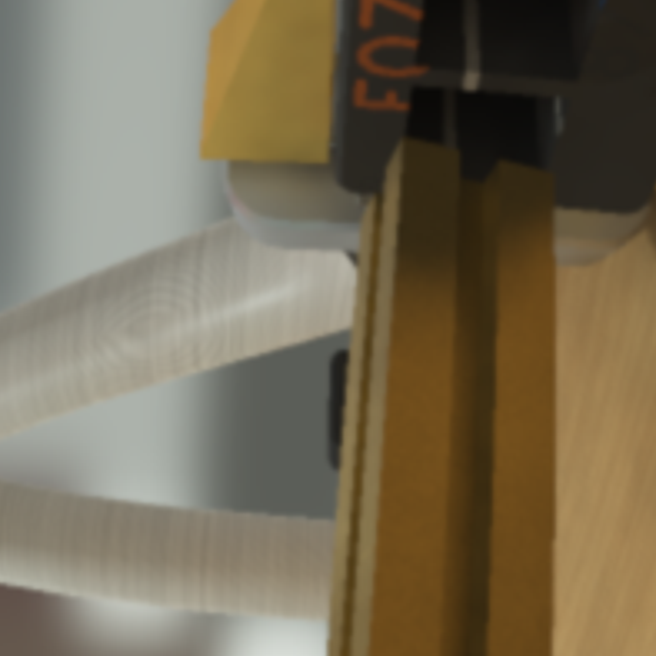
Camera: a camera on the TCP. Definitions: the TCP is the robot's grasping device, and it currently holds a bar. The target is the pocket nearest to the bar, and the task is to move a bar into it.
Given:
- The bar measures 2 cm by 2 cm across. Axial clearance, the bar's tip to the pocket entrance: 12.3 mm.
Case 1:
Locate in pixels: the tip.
x=453, y=197
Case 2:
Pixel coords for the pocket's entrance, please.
x=480, y=139
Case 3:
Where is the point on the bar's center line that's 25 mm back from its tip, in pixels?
x=446, y=365
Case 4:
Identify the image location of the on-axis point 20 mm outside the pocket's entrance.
x=483, y=259
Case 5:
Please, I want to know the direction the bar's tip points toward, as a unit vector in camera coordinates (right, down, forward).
[0.06, -0.95, 0.31]
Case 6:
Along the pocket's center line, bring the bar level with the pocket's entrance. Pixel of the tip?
x=453, y=125
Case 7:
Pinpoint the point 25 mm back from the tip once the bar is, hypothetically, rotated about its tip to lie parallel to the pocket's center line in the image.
x=454, y=366
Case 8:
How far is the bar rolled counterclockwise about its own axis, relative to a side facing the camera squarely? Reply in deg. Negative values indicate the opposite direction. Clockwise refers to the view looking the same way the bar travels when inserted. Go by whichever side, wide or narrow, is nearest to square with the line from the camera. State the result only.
-18
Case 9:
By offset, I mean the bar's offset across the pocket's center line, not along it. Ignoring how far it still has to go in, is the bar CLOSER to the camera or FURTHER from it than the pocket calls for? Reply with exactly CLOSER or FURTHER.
CLOSER
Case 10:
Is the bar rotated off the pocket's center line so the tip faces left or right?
right
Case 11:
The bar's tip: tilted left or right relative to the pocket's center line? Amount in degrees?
right, 2°
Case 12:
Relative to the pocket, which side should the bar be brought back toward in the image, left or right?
Right
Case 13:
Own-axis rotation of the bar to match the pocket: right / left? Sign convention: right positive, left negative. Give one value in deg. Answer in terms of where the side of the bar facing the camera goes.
-12
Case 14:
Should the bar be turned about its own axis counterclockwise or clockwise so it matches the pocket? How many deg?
counterclockwise, 12°
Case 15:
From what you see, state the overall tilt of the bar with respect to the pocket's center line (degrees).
2°
